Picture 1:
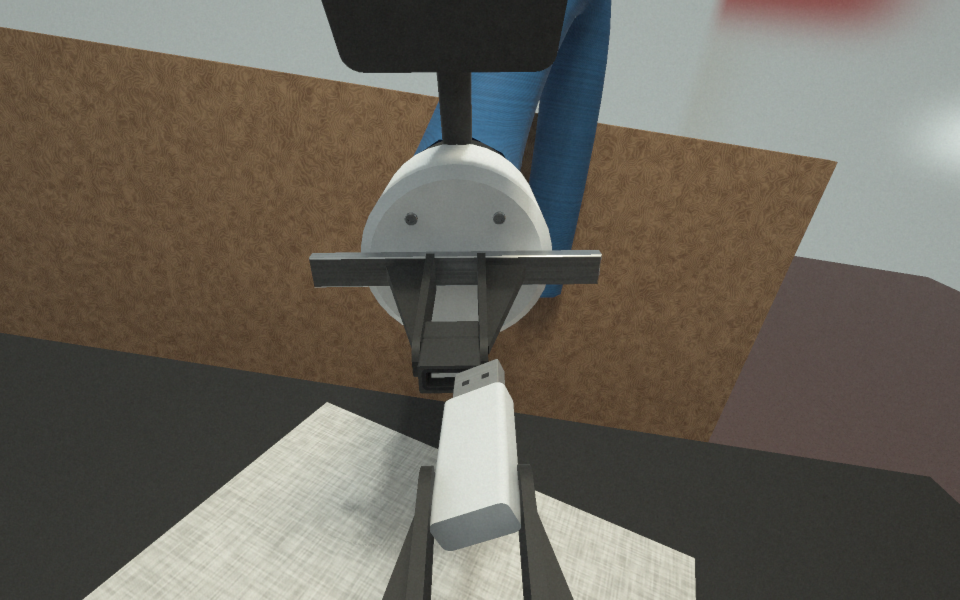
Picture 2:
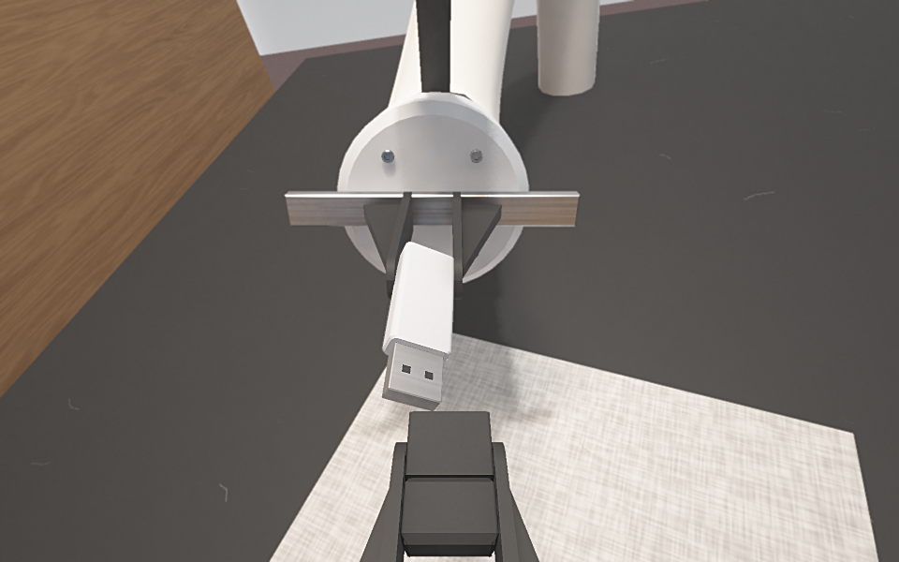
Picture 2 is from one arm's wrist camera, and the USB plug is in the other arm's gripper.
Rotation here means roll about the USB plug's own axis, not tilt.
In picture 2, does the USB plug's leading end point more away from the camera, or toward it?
Toward

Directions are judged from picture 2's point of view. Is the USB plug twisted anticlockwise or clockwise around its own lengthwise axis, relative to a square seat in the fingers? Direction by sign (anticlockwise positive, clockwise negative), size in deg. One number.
-24.6

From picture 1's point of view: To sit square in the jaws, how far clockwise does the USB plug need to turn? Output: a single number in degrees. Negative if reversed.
24.6

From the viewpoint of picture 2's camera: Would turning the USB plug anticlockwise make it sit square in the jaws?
Yes
